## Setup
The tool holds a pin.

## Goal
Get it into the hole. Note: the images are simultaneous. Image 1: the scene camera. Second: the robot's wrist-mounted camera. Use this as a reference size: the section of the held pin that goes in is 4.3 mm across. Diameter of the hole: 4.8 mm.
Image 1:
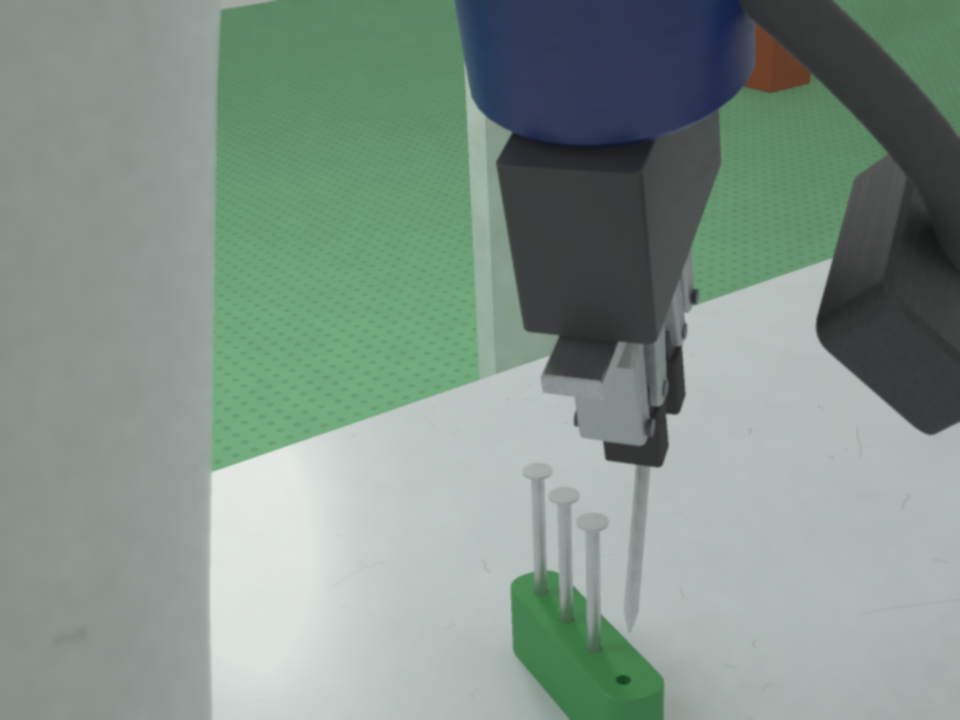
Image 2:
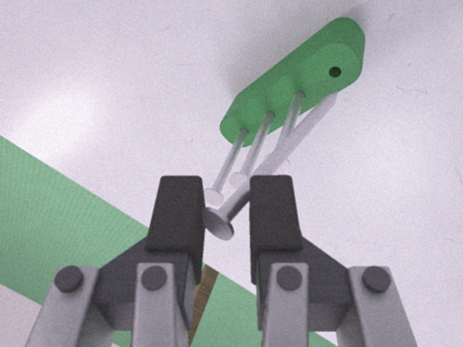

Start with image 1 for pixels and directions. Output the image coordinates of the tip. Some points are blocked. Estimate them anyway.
(629, 633)
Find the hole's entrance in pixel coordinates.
(623, 679)
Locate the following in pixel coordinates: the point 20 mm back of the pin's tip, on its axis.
(634, 565)
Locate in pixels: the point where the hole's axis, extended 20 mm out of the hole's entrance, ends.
(623, 623)
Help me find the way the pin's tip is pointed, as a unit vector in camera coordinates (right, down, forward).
[-0.06, 0.99, 0.14]
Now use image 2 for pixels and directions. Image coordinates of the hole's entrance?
(335, 72)
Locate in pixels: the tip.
(337, 92)
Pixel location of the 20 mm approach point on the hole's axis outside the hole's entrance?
(328, 99)
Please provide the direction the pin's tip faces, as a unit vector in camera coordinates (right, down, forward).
[0.58, -0.59, 0.56]
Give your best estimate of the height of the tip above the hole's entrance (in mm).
18.6
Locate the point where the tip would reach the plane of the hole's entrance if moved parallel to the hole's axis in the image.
(342, 67)
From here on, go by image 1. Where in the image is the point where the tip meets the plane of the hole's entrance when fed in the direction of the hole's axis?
(629, 686)
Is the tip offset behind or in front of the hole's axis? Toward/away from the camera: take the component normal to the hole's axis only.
In front
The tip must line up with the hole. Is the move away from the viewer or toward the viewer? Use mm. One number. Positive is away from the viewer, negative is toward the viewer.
2.8
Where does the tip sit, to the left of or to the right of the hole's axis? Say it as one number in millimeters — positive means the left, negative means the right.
-1.7
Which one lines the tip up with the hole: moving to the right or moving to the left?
Left
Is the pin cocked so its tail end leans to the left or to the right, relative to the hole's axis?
Right
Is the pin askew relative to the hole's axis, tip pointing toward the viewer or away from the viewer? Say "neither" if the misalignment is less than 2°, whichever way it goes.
Toward
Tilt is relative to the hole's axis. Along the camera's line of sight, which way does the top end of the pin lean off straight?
Away from the camera
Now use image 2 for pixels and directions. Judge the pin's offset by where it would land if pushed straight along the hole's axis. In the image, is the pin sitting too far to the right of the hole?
Yes
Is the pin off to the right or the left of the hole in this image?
The right
